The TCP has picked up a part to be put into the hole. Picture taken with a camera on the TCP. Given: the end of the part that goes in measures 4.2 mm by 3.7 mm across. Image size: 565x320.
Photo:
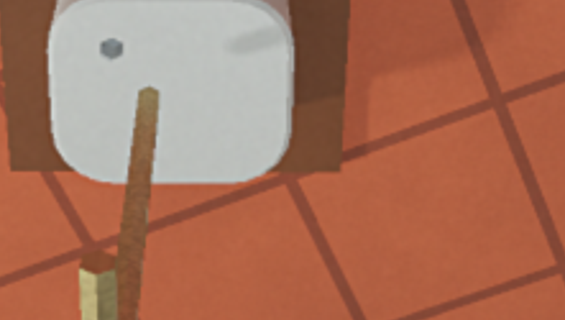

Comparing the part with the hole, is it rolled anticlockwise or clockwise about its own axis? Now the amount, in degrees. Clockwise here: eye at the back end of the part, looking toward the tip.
Hard to tell from this view: somewhere between 25 degrees clockwise and 4 degrees anticlockwise. A closer look or another angle would help.
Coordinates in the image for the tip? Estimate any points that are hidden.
(149, 95)
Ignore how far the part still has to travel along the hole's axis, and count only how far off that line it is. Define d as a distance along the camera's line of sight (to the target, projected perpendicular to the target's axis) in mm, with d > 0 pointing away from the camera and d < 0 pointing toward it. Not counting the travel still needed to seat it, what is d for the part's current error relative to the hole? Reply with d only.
3.4
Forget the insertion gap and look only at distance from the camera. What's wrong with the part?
Too far from the camera.
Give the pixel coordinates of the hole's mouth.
(112, 49)
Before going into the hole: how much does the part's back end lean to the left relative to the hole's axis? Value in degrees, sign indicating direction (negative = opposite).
1
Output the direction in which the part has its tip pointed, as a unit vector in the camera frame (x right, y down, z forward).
[0.02, -0.41, 0.91]
